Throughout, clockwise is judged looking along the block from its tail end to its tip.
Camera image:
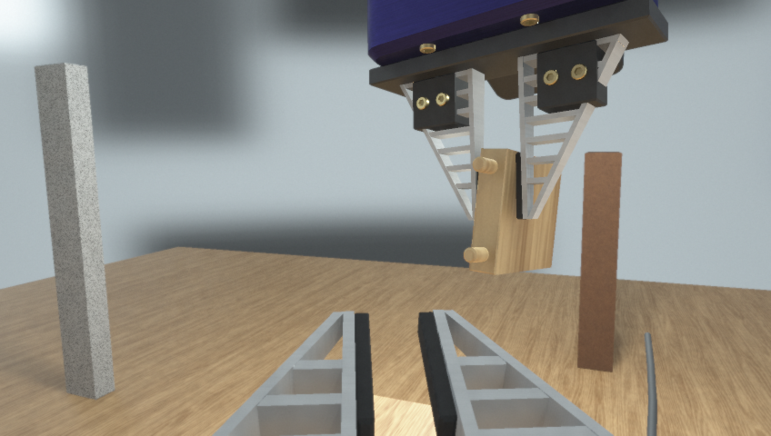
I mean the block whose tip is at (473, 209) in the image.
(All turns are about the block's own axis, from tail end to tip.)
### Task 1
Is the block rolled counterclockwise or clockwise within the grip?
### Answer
Counterclockwise
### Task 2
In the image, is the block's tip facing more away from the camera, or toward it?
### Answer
Toward
